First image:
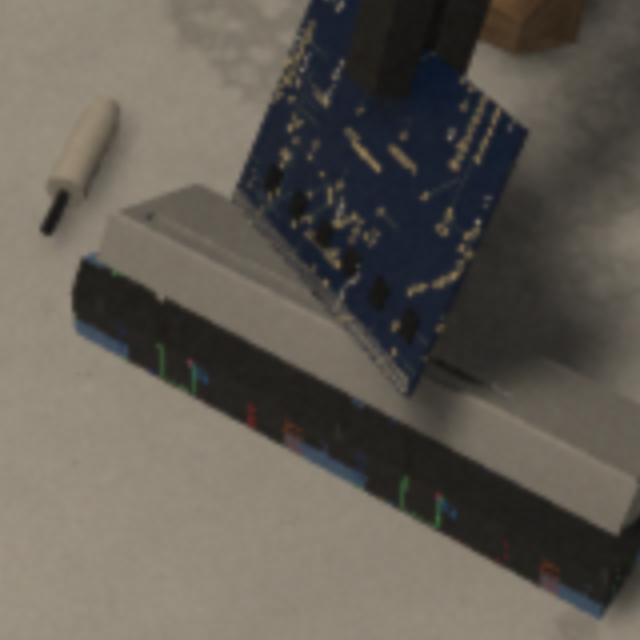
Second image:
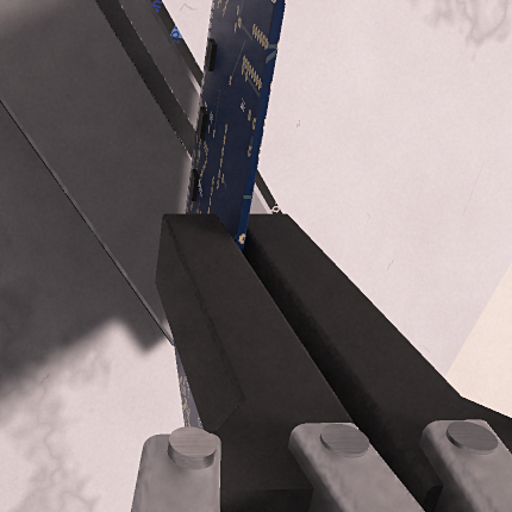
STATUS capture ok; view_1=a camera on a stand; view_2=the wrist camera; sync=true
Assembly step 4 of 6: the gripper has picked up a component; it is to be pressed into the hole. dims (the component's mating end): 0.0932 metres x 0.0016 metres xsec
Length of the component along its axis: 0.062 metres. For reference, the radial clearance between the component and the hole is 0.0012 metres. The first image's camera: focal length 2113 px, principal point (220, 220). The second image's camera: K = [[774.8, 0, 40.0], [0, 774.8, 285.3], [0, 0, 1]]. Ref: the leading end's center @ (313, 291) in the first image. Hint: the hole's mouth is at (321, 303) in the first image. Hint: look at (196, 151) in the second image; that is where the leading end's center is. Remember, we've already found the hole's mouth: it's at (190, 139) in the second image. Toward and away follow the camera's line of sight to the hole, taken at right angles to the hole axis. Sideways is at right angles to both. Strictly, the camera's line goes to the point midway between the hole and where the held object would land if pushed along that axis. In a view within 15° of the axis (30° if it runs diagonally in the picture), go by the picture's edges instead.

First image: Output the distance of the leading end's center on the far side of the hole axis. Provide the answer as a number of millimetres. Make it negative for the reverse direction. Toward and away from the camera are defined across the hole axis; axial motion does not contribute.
1.1
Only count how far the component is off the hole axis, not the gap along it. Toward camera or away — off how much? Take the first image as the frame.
1.1 mm away from the camera.
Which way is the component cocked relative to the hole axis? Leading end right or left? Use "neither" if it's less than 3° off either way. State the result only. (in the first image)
Left
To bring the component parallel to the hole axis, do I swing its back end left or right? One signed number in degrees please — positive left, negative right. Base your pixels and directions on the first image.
4
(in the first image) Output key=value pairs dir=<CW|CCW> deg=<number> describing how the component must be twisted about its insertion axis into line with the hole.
dir=CCW deg=36
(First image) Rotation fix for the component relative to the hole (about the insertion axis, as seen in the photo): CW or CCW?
CCW
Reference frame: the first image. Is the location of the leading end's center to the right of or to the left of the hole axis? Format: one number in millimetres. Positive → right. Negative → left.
-2.5
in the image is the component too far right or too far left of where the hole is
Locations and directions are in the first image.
too far left
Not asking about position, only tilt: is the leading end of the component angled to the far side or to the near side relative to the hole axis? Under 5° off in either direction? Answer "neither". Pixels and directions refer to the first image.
neither
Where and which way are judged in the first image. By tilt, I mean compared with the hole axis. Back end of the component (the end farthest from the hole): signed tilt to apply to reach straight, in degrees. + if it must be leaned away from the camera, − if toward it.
-3°
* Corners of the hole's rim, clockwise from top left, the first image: (145, 216), (154, 213), (510, 395), (503, 400)
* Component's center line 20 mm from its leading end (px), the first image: (346, 213)
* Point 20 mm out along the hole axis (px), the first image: (348, 223)
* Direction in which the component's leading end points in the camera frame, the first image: [-0.35, 0.88, 0.32]
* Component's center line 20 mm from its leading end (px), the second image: (205, 182)
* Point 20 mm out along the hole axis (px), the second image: (206, 169)
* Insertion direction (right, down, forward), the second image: [-0.01, -0.48, 0.88]
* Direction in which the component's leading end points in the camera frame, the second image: [0.08, -0.48, 0.87]
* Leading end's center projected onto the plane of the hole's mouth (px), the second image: (195, 149)
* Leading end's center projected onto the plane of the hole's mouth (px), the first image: (311, 297)
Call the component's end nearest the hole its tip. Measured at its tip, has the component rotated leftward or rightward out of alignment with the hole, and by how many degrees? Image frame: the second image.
Rightward, 4°
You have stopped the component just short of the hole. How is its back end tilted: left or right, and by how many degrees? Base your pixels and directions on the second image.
Left, 4°
